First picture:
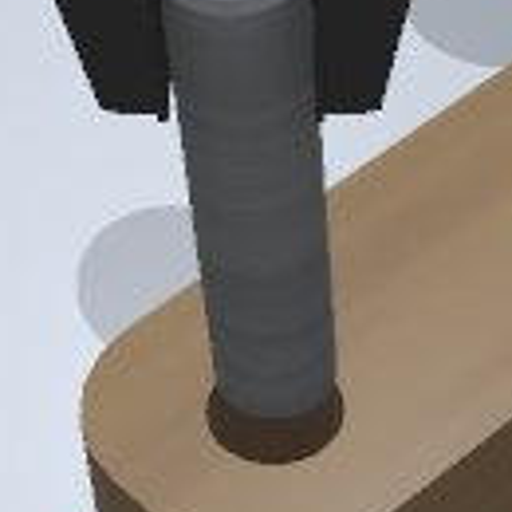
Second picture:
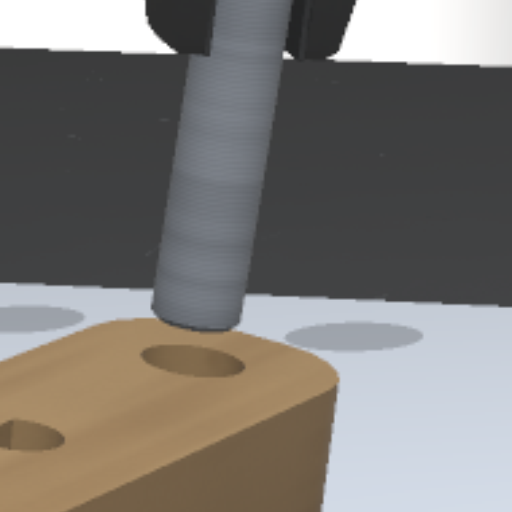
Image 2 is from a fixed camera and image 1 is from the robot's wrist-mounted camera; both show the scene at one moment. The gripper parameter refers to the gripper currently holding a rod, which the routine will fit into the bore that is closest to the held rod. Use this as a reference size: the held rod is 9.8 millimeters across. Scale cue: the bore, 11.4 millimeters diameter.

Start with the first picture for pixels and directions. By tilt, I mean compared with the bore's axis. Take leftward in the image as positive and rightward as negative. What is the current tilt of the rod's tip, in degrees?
-2.0°

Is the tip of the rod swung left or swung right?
It's swung right.

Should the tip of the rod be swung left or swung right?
It should be swung left.
